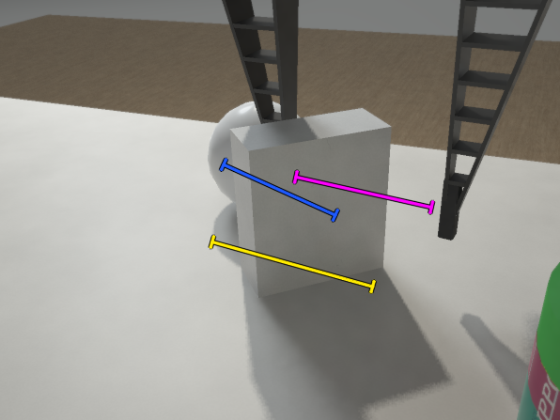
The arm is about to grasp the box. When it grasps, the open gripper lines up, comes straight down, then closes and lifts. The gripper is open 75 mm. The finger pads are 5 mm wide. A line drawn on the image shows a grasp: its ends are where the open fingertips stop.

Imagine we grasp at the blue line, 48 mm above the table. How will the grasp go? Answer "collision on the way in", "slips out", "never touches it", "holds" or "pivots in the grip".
holds
